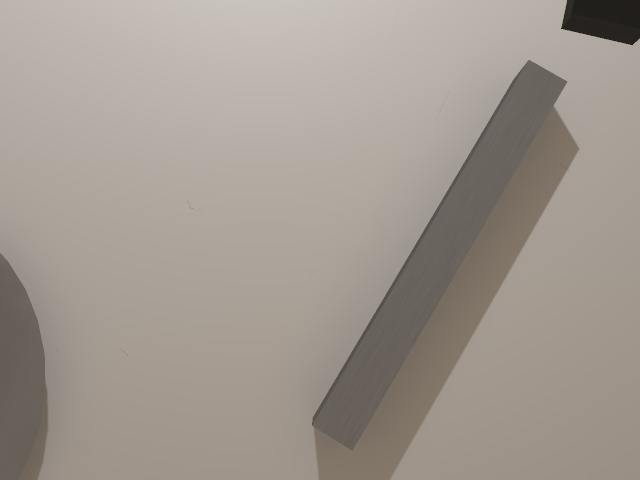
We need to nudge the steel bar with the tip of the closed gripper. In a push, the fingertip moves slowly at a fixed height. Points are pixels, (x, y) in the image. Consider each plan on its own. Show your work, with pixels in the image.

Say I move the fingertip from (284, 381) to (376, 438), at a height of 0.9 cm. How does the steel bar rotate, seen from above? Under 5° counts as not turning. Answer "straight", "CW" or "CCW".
Center of mass: (439, 251)
Looking along the push, its line passes 10.6 cm right of the center of mass.
Pushing on the right turns it counterclockwise.
Answer: CCW

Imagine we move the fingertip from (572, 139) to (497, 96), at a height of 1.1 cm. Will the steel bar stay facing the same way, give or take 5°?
Center of mass: (439, 251)
Looking along the push, its line passes 9.7 cm right of the center of mass.
Pushing on the right turns it counterclockwise.
Answer: No.
